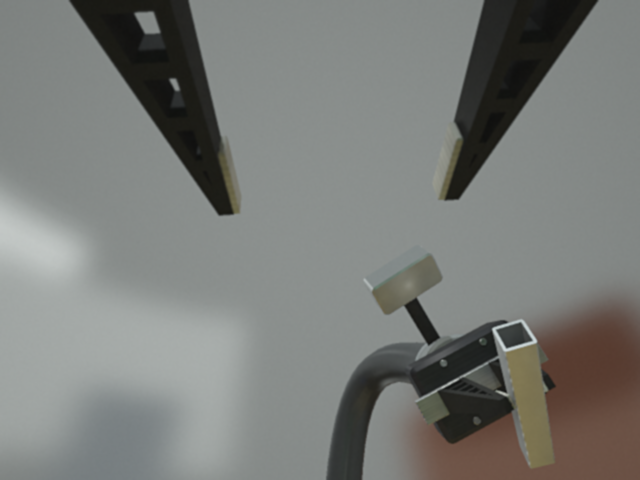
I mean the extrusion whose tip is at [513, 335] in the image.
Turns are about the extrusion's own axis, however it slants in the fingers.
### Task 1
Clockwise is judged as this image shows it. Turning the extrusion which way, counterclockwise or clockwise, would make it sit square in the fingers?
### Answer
Counterclockwise

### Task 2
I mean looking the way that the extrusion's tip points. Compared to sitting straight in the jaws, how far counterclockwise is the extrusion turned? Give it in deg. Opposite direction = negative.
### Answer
14
